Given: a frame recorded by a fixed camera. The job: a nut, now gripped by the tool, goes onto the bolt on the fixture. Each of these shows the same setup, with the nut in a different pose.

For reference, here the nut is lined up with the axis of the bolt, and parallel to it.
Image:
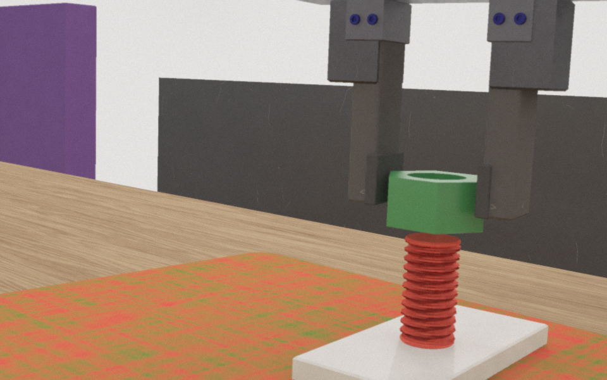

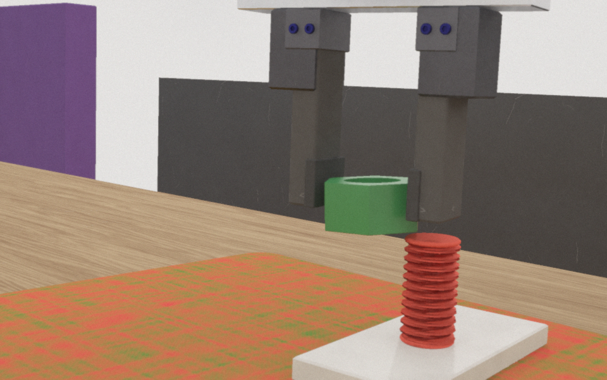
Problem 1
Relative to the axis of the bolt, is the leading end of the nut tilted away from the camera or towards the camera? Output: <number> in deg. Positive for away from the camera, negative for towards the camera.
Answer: -1

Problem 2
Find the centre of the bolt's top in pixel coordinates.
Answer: (432, 237)

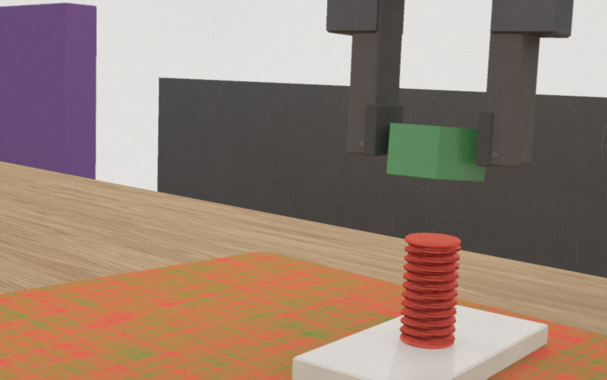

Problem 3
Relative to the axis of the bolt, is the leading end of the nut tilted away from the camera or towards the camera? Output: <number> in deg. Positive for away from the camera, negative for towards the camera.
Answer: -4

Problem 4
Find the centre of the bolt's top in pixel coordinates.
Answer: (432, 237)

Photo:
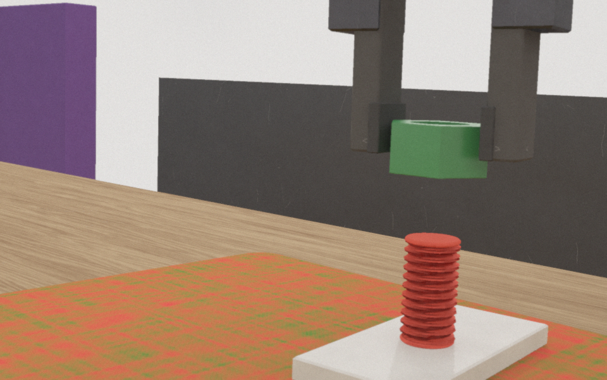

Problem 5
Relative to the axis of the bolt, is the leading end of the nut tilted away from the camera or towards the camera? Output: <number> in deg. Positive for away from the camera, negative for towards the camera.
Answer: 0

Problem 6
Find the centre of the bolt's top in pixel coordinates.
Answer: (432, 237)

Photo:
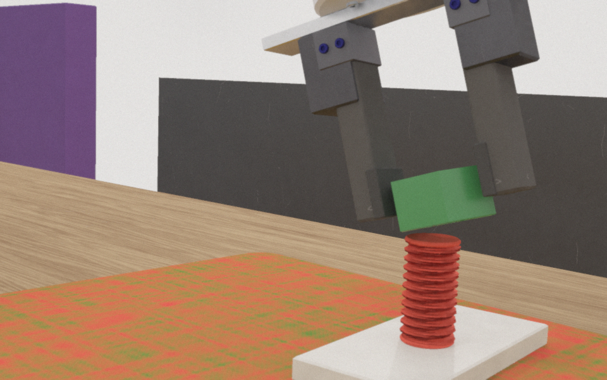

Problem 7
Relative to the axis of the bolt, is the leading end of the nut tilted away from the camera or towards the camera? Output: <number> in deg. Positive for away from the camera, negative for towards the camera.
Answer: -10

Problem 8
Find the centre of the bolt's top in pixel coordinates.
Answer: (432, 237)
